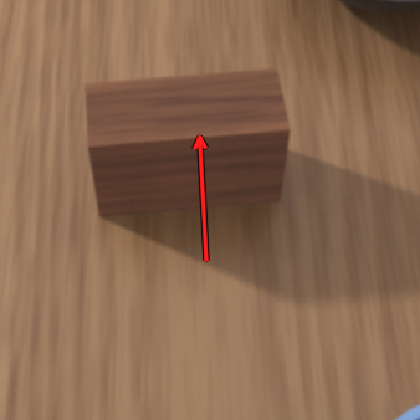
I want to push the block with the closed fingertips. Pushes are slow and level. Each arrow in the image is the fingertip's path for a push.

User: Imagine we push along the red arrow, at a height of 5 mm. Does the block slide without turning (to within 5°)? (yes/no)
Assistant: no
